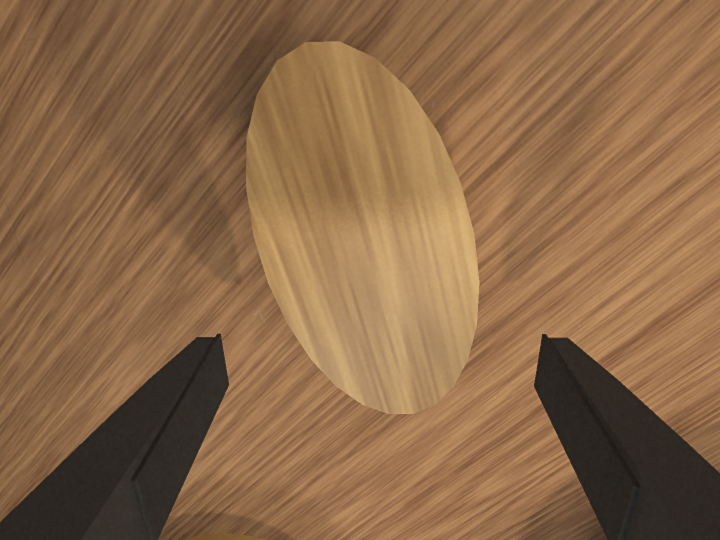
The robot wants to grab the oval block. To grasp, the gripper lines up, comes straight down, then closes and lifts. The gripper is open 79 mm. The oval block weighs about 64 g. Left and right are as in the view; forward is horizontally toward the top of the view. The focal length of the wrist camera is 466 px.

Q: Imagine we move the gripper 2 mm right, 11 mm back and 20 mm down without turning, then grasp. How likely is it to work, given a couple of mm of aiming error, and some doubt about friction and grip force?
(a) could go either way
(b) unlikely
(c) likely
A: a

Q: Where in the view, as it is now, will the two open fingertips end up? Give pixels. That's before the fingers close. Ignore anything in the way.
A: (256, 350) and (518, 351)

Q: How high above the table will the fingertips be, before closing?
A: 11 mm

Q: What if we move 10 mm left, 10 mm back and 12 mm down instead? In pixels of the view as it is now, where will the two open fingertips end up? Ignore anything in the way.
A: (208, 364) and (484, 365)
